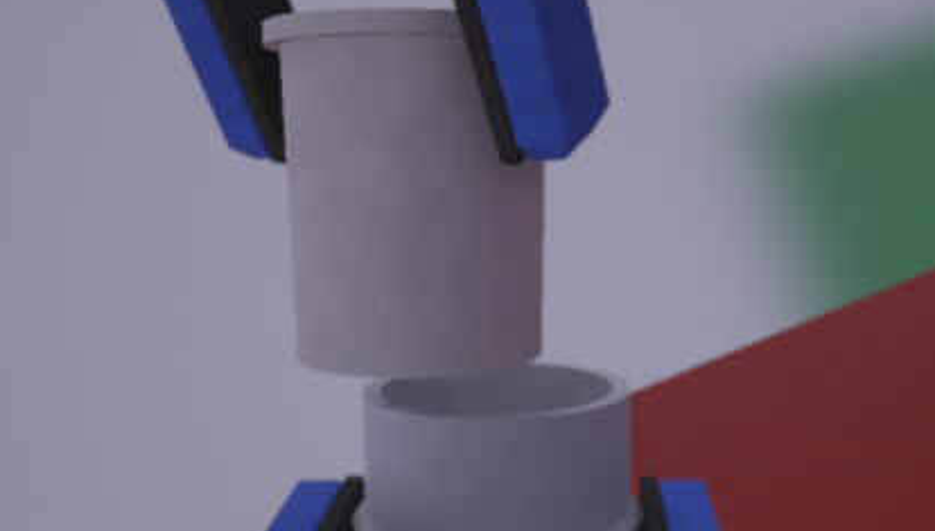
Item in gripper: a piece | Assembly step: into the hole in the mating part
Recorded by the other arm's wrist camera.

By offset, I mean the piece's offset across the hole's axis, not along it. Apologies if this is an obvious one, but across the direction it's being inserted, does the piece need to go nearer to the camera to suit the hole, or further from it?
further

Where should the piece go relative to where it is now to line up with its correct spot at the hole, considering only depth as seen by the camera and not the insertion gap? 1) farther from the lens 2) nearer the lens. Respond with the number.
1

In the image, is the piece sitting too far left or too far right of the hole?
Left
